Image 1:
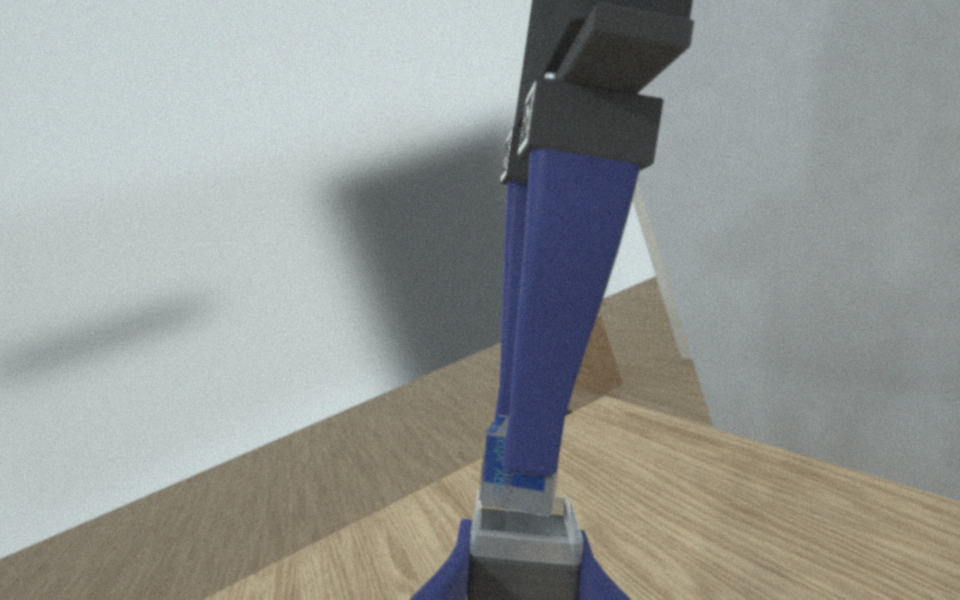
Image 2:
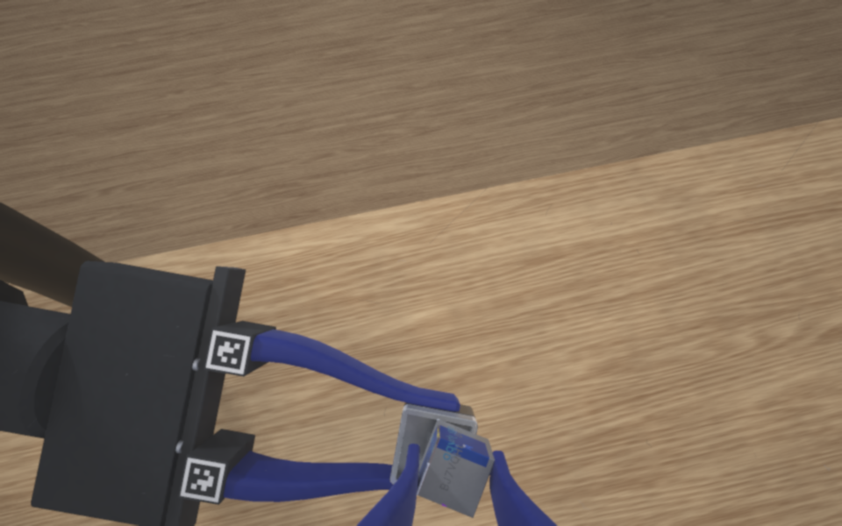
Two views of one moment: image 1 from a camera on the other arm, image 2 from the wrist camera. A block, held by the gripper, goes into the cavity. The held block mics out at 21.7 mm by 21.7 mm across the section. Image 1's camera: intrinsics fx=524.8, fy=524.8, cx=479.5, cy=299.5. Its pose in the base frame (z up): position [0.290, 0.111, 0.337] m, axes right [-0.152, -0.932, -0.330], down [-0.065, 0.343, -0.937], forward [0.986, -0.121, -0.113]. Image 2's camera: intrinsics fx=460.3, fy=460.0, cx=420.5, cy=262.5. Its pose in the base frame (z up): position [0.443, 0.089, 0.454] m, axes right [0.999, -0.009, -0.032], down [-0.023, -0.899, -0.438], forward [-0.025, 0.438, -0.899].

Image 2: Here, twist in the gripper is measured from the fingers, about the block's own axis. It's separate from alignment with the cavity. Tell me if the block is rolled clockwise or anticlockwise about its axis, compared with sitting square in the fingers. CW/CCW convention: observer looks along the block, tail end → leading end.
Clockwise
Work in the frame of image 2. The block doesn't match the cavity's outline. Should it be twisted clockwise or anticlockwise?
anticlockwise
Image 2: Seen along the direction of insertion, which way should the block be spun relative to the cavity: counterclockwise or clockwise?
It should be spun counterclockwise.
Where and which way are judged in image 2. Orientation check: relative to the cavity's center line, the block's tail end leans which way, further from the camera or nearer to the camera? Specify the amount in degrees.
Nearer, 0.1°
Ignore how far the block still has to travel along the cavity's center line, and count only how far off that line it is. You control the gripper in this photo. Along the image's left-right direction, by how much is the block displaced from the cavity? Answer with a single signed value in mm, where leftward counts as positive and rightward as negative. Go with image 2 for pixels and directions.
-8 mm
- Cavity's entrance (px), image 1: [525, 512]
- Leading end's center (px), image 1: [519, 496]
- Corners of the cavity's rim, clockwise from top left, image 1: [483, 490], [564, 497], [574, 538], [479, 529]
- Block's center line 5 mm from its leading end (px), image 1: [520, 480]
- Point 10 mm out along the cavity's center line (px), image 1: [527, 480]
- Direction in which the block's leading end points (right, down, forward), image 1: [-0.07, 1.00, 0.06]
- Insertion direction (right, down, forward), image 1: [-0.07, 1.00, 0.05]
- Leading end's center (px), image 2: [453, 454]
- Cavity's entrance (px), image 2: [434, 453]
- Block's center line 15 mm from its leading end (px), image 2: [454, 469]
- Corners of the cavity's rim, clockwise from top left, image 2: [407, 414], [472, 426], [460, 492], [395, 479]
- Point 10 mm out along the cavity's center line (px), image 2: [434, 462]
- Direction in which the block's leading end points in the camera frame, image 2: [0.03, 0.04, 1.00]
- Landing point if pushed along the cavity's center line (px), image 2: [452, 452]
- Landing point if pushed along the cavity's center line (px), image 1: [519, 501]
